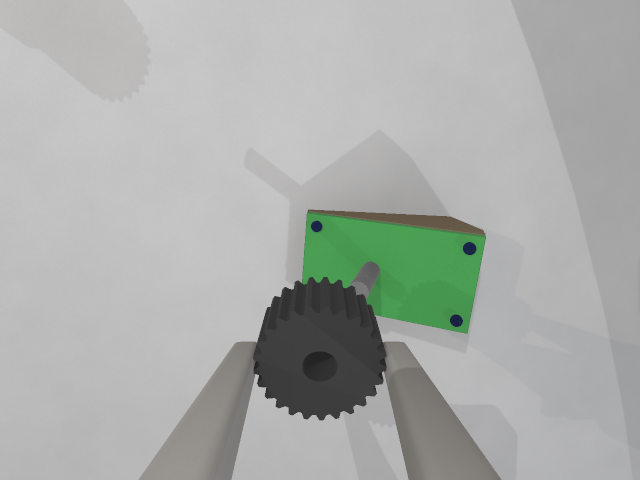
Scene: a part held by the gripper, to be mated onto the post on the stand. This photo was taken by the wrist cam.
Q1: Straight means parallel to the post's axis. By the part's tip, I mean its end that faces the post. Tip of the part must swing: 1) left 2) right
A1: 2

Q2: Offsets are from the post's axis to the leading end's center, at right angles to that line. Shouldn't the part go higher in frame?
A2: No

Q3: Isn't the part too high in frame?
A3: Yes

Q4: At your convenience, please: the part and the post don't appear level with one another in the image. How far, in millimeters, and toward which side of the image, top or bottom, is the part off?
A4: Toward the top, 3.0 mm

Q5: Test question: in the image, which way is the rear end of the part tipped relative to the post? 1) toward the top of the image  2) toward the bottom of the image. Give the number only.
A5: 2

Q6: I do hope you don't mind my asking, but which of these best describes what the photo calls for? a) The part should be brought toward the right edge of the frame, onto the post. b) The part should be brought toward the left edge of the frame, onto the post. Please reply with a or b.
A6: a

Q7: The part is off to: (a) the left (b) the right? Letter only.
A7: a

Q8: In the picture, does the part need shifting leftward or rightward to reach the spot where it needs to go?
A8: It needs shifting rightward.
